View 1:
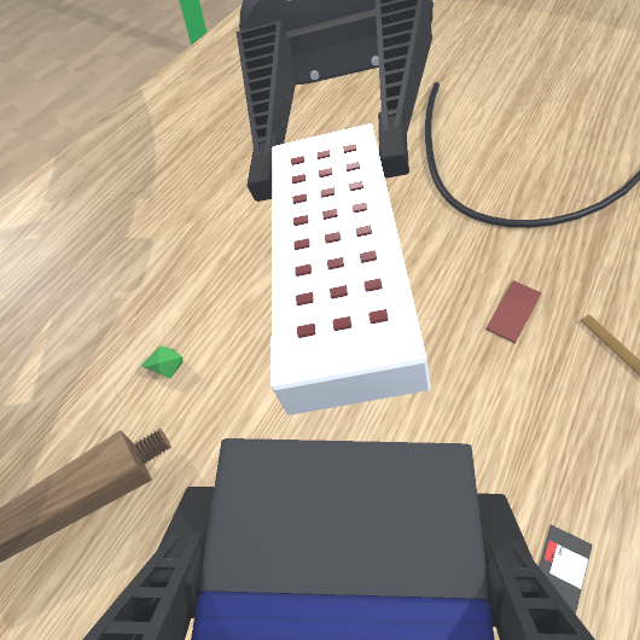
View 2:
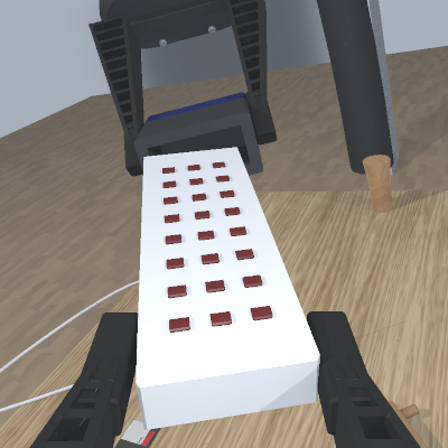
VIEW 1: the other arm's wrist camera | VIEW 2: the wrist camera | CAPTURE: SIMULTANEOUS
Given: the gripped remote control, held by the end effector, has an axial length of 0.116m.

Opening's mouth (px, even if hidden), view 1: (345, 462)
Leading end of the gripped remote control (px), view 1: (353, 390)
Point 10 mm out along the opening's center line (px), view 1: (346, 424)
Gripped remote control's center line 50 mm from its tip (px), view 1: (338, 261)
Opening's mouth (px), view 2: (199, 156)
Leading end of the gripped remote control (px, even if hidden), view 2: (192, 166)
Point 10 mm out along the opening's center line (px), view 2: (198, 163)
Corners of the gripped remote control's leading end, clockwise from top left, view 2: (145, 157), (235, 148), (236, 175), (149, 184)
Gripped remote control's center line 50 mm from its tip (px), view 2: (203, 229)
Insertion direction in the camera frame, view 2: [0.00, -0.31, 0.95]
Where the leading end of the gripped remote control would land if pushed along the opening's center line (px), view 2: (194, 152)
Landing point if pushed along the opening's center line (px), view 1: (352, 459)

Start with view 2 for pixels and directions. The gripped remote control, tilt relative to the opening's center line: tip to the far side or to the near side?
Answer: Near side

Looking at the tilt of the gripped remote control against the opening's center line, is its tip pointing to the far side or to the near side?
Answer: Near side

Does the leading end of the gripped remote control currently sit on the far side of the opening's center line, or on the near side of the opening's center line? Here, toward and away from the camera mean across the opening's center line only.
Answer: Near side

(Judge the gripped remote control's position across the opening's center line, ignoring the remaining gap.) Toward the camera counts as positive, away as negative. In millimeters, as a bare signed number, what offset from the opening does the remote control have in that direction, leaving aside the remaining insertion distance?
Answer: 1.4

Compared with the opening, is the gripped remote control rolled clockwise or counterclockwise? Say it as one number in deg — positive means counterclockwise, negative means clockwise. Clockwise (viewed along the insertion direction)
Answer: -11

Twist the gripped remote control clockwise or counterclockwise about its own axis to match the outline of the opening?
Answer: Counterclockwise

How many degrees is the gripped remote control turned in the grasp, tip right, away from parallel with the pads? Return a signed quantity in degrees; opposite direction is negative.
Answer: -8

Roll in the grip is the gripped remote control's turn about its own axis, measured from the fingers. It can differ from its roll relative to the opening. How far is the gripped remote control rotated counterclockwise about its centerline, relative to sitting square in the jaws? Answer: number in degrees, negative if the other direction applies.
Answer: 3
